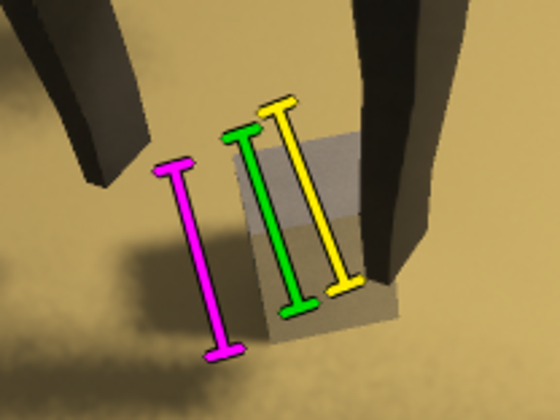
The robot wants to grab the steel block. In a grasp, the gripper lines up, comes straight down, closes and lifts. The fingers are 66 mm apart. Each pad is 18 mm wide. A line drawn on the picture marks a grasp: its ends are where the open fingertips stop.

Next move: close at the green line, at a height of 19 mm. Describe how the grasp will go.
It's held firmly, and lifts cleanly.
